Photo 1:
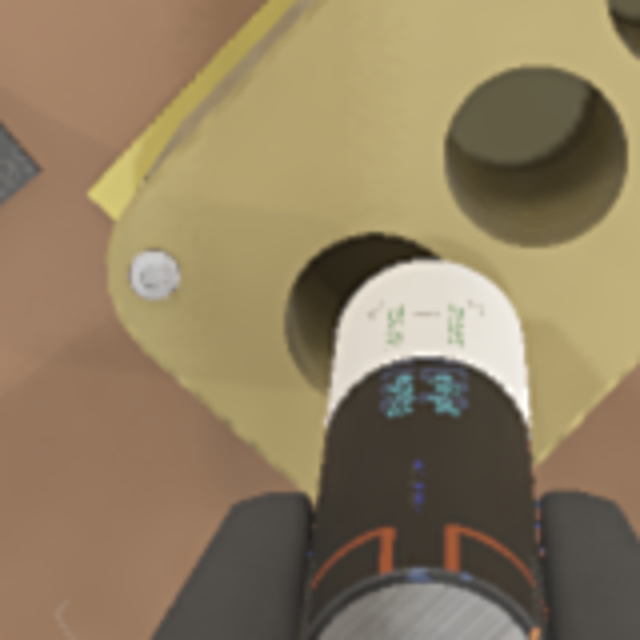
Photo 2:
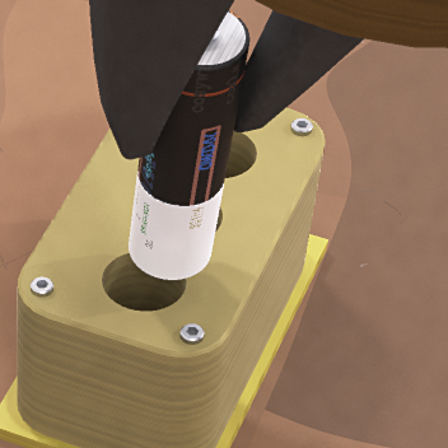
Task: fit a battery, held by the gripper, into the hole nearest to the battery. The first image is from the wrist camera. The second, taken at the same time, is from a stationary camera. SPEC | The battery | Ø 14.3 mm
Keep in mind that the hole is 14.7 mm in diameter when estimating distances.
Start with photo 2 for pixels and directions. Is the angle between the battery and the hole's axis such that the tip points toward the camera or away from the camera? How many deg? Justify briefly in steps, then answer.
If it were straight, the battery would be seen about 46° from end-on
It's seen about 40° from end-on
Its back end leans 46 - 40 = 6° toward the camera, so its tip points away from the camera
Final answer: 6° away

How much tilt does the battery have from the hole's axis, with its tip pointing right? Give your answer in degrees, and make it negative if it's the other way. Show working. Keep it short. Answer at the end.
Tip at (169, 249)
30 mm back along its center line: (188, 127)
If it were straight, that would be at (182, 114)
The difference has a component of 7.1 px right
At about 6.3 px/mm, that's 7.1 / 6.3 = 1.1 mm
Its back end leans asin(1.1 / 30) = 2° that way, so its tip points left
Final answer: -2
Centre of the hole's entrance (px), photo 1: (376, 322)
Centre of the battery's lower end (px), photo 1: (429, 346)
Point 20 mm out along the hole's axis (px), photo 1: (369, 396)
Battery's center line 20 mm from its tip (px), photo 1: (427, 457)
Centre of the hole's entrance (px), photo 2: (144, 280)
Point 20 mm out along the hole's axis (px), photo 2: (150, 196)
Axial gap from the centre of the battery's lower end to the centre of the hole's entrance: 6.5 mm
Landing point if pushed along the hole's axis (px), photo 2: (167, 275)
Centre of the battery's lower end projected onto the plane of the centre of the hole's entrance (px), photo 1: (429, 324)

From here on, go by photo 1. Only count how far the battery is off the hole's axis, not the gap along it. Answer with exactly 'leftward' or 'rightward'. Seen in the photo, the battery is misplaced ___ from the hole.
rightward

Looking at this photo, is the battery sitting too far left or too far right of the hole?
It's sitting too far right.
